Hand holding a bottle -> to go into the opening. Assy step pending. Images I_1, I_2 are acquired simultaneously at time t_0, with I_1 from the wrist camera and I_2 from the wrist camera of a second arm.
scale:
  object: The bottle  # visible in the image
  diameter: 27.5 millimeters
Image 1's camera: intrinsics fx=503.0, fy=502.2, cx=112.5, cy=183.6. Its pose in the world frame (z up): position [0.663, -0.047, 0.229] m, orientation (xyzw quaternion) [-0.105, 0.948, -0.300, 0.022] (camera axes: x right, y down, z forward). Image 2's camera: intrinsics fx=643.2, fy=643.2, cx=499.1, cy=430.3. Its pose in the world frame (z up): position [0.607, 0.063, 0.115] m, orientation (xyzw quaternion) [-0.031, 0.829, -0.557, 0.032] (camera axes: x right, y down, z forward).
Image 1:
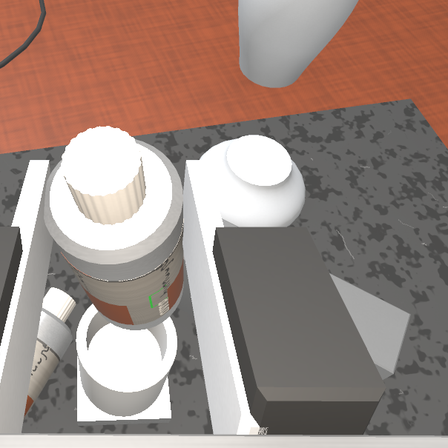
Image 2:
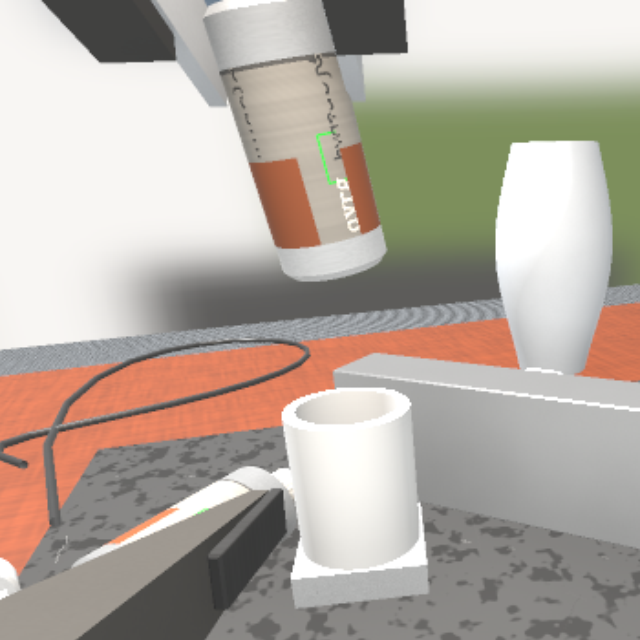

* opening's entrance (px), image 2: [347, 406]
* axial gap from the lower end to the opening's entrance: 38 mm
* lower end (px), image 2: [337, 267]
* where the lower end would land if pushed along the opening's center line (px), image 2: [352, 402]
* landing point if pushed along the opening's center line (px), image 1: [130, 328]
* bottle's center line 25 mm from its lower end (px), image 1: [128, 255]
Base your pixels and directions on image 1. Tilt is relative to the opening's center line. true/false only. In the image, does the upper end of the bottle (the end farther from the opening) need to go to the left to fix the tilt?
false
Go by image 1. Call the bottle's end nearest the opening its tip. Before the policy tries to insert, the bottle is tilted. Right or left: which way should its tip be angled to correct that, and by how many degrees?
Left, 7 degrees
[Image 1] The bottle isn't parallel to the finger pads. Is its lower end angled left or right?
right
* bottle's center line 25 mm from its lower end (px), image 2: [310, 168]
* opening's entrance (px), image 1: [126, 338]
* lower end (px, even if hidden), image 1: [136, 284]
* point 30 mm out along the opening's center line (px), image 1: [131, 306]
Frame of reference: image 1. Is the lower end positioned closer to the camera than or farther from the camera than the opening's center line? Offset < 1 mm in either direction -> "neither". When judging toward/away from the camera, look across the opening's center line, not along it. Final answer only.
farther
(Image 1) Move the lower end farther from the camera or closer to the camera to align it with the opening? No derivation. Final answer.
closer
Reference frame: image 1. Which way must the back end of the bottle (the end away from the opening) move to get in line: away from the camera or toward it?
Away from the camera
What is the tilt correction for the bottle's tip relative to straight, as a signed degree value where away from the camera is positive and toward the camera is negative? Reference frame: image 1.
-8°
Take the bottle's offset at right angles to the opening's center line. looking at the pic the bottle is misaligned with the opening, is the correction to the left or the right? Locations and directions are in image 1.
to the left
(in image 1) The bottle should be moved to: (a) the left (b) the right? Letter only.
a
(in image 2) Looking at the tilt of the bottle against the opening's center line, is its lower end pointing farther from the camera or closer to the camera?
farther
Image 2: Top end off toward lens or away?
toward
